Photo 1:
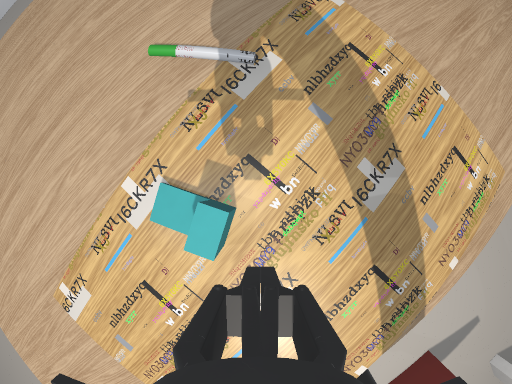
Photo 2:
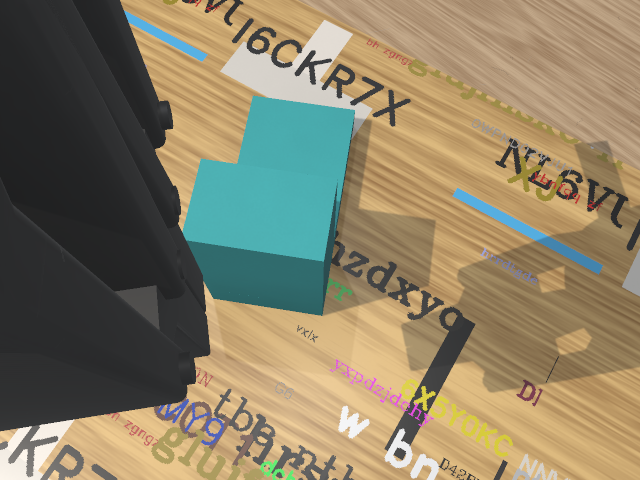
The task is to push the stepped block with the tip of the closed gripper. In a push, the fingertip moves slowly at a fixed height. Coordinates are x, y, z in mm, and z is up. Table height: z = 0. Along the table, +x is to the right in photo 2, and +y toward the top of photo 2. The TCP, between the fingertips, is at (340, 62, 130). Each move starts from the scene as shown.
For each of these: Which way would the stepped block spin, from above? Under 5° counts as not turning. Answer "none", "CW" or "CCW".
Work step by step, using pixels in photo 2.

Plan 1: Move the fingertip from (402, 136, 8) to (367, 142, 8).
Center of mass: (276, 221)
Path: (381, 218) to (298, 206)
Looking along the push, its line passes 16 mm right of the center of mass.
Pushing on the right turns it counterclockwise.
Answer: CCW

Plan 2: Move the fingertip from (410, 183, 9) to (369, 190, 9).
Center of mass: (276, 221)
Path: (395, 122) to (303, 109)
Looking along the push, its line passes 63 mm right of the center of mass.
Pushing on the right turns it counterclockwise.
Answer: CCW
